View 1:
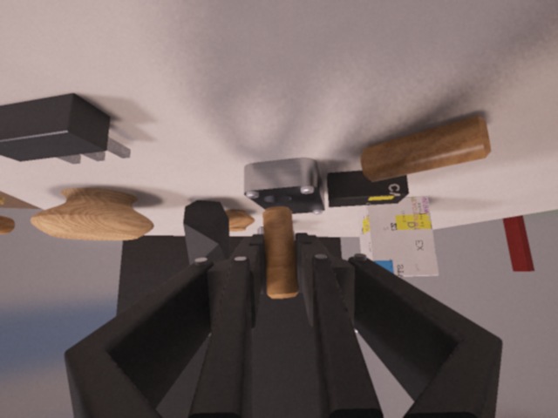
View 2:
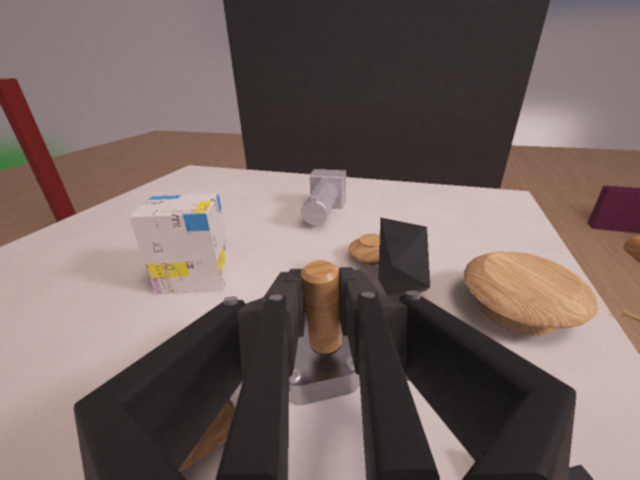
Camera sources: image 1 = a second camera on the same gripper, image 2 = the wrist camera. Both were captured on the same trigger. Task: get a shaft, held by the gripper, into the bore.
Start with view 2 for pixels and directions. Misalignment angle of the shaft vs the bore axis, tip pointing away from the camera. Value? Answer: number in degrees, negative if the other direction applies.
1

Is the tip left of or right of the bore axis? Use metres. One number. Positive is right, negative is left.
0.0002

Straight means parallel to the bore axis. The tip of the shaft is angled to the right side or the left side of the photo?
It is angled to the right side.

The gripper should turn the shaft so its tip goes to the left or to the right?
So the tip goes to the left.

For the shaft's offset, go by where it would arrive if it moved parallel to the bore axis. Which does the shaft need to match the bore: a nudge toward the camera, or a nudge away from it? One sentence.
It needs a nudge away from the camera.
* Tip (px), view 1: (276, 209)
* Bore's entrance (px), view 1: (276, 199)
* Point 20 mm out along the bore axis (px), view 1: (277, 233)
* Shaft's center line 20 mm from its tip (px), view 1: (279, 245)
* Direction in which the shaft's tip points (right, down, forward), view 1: [-0.07, -0.97, 0.22]
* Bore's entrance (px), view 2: (325, 342)
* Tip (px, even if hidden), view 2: (325, 342)
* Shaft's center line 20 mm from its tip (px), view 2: (323, 313)
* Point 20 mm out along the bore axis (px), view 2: (324, 314)
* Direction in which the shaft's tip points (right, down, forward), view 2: [0.07, 0.86, 0.51]
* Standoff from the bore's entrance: 0.0075 m
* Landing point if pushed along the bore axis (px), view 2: (325, 353)
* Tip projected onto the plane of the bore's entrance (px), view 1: (276, 195)
